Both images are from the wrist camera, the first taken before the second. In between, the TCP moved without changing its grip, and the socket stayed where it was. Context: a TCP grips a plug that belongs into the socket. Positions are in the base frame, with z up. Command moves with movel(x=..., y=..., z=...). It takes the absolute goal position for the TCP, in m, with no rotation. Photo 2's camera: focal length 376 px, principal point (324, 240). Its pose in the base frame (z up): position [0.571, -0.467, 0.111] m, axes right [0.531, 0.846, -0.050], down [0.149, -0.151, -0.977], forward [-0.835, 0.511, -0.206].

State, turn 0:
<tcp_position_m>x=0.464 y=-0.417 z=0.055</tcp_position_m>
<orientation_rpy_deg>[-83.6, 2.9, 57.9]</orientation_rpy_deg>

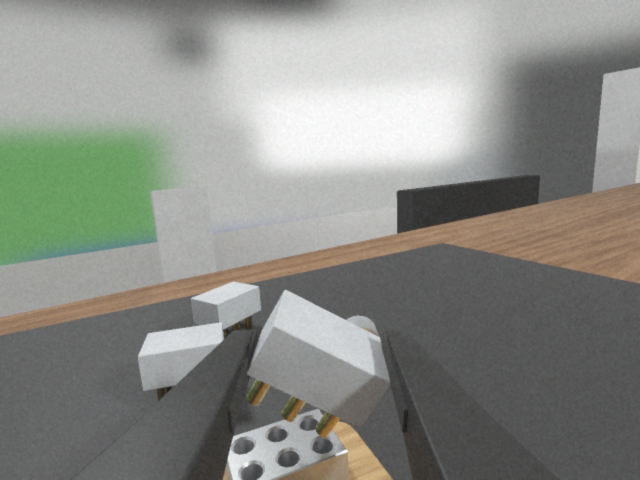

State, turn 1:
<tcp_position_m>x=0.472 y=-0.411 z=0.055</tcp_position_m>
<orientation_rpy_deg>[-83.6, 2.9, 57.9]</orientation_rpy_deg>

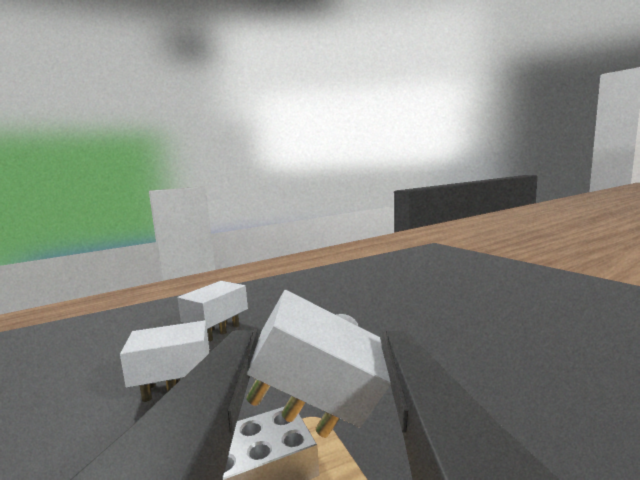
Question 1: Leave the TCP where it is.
movel(x=0.472, y=-0.411, z=0.055)

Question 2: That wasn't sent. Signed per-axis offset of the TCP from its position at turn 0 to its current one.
x=0.008 y=0.006 z=0.000
